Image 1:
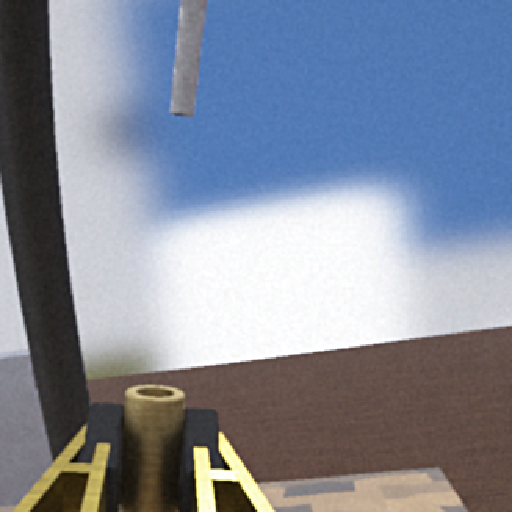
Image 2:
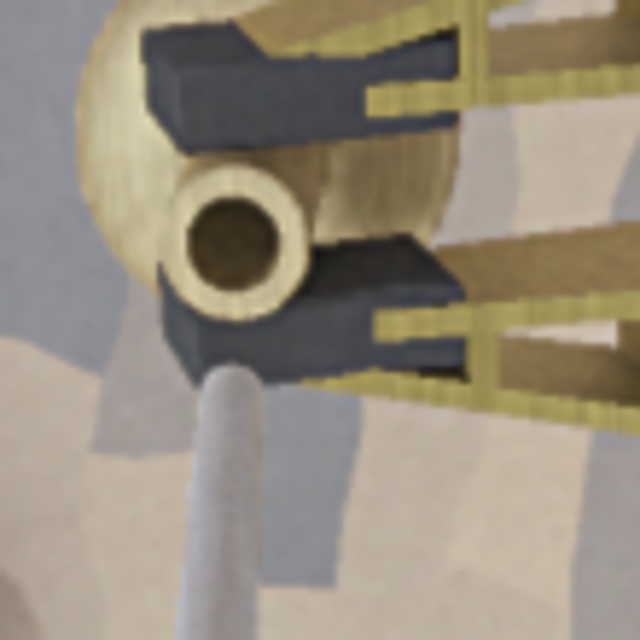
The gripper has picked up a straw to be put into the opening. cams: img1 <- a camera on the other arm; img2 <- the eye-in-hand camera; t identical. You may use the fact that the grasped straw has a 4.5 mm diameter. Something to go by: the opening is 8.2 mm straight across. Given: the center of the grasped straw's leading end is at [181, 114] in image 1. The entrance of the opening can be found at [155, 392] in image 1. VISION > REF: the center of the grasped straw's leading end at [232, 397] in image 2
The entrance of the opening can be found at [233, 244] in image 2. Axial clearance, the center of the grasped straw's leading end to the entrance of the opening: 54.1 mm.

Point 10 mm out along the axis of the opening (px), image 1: [157, 345]
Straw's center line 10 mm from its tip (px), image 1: [188, 54]
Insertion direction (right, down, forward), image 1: [-0.06, 0.97, 0.22]
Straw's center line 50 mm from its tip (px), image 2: [218, 604]
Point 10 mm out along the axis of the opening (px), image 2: [224, 273]
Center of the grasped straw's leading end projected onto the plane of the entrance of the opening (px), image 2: [281, 217]
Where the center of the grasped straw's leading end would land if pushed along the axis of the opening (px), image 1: [164, 397]

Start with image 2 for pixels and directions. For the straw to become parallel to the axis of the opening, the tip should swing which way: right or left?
Right

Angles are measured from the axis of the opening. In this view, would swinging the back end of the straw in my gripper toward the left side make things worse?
No

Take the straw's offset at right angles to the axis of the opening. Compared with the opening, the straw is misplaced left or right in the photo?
Right

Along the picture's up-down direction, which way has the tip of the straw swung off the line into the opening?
Downward

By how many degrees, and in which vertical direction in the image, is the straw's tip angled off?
3° down

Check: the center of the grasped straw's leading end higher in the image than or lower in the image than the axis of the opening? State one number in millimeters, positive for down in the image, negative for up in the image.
-2.3

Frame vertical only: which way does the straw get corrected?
Toward the bottom
